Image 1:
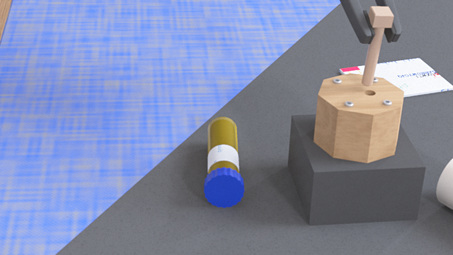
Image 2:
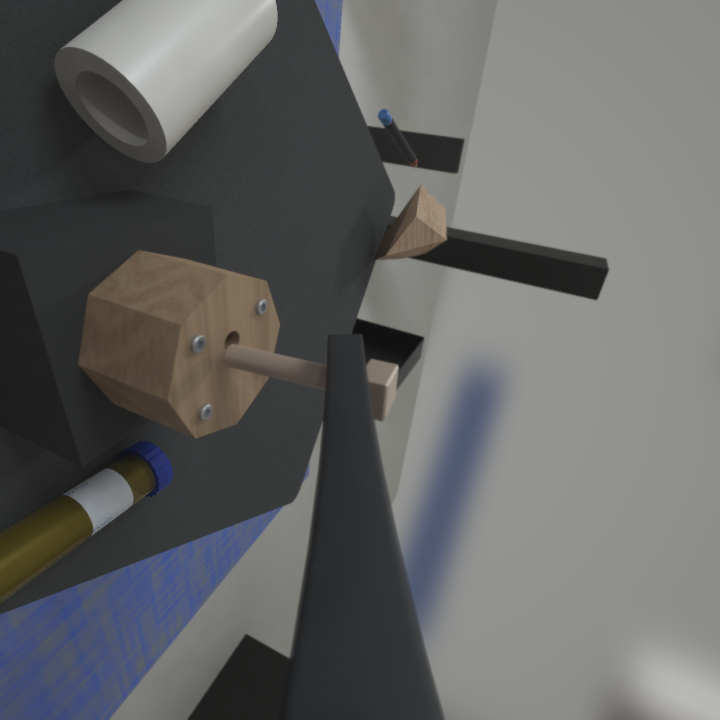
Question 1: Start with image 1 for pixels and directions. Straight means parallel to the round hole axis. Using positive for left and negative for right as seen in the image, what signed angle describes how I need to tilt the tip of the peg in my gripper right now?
-4°
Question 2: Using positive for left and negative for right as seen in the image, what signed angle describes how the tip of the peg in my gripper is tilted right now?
4°
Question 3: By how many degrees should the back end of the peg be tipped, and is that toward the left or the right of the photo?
4°, toward the left.
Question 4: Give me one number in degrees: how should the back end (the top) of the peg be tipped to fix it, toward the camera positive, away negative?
-4°
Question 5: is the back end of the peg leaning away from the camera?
no
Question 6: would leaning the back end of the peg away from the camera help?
yes
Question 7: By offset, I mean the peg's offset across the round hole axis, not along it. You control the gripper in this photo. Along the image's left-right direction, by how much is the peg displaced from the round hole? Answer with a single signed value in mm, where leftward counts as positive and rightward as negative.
+2.3 mm
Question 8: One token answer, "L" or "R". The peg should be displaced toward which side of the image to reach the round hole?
R
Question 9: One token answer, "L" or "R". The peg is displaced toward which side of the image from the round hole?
L
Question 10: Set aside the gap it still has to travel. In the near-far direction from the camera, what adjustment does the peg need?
Move it nearer the camera.
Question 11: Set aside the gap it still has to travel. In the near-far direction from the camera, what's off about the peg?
It's too far from the camera.
